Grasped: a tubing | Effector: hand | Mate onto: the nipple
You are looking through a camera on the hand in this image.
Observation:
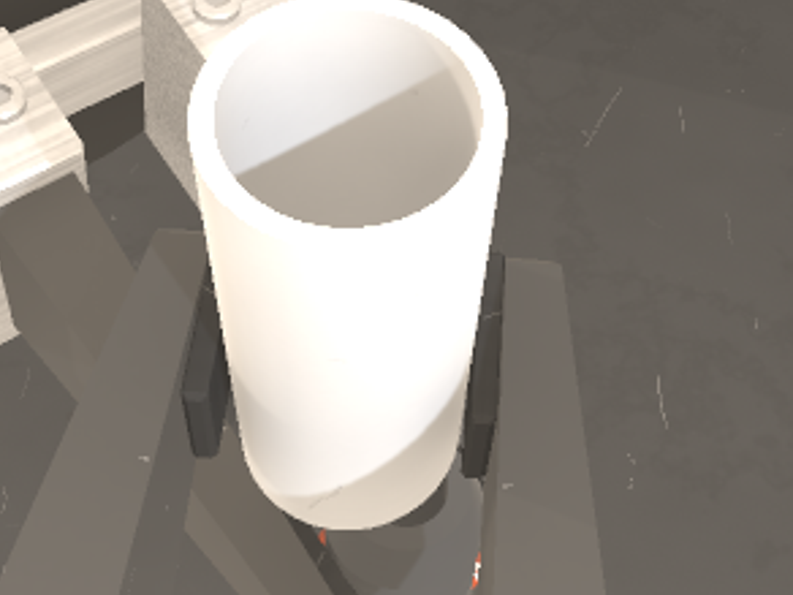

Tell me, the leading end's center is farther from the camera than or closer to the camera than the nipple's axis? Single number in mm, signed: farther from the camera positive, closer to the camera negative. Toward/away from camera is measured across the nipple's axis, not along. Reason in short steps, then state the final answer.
Leading end at (351, 424), nipple at (407, 486)
Gap along the axis ≈ 10.7 mm
Pushed straight on, it lands at (351, 478)
Its miss has a component of 7.1 px farther from the camera
Scale that way ≈ 10.49 px/mm
Offset = 7.1 / 10.49 = 0.7 mm
=> 0.7
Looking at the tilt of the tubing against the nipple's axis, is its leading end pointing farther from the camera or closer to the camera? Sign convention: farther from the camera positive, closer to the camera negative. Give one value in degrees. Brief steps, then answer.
Leading end at (351, 424)
30 mm back along its center line: (350, 245)
If it were straight, that would be at (353, 219)
The difference has a component of 25.1 px closer to the camera
At about 12.38 px/mm, that's 25.1 / 12.38 = 2.0 mm
Its tail end leans asin(2.0 / 30) = 4° that way, so its leading end points farther from the camera
=> 4
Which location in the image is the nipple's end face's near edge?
(405, 550)
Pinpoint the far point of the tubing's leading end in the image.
(357, 326)
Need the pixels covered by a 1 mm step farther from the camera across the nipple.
10.5
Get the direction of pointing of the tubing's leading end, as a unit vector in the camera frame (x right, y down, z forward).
[-0.10, 0.59, 0.80]
